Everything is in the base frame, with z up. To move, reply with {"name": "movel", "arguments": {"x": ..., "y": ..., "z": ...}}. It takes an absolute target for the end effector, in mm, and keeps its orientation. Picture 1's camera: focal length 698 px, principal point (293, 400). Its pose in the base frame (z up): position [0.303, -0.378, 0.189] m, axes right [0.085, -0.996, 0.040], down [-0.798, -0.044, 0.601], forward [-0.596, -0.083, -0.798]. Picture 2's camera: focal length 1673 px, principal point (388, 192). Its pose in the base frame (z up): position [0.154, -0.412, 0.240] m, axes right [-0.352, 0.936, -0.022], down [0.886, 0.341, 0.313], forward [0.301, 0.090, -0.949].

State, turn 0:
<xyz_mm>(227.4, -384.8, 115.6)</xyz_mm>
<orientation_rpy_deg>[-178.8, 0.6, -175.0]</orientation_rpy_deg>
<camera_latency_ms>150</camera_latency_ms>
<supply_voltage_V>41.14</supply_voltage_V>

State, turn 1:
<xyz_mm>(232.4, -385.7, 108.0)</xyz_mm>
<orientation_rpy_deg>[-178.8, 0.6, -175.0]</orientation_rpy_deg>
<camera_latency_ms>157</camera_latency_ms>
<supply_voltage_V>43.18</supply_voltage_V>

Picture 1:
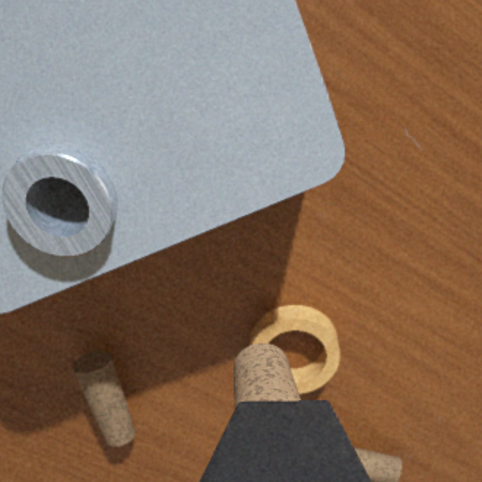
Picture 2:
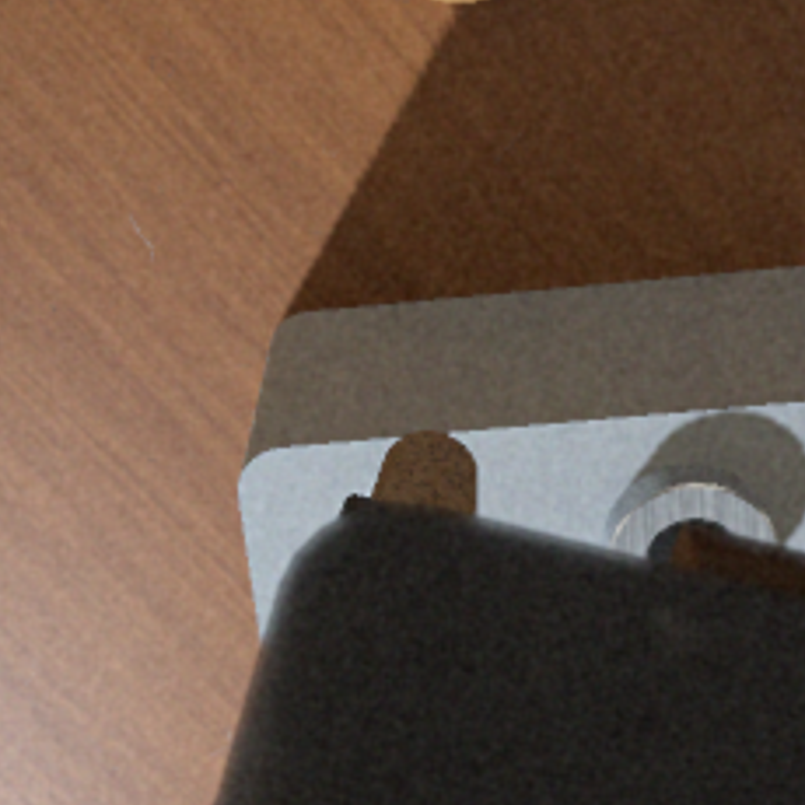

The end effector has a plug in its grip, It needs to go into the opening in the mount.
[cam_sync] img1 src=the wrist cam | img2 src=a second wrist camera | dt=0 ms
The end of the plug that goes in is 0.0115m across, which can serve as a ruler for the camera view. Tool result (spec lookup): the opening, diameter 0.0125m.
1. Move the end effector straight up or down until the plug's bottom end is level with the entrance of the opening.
{"name": "movel", "arguments": {"x": 232.4, "y": -385.7, "z": 76.3}}
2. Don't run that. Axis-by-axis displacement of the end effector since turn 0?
(5.0, -0.9, -7.6)
